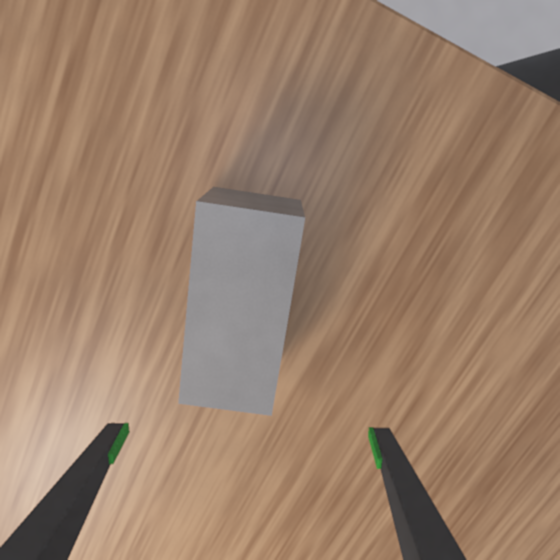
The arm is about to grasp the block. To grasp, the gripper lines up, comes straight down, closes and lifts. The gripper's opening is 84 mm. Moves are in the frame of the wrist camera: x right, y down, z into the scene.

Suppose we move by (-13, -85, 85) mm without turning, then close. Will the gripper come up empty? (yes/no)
no
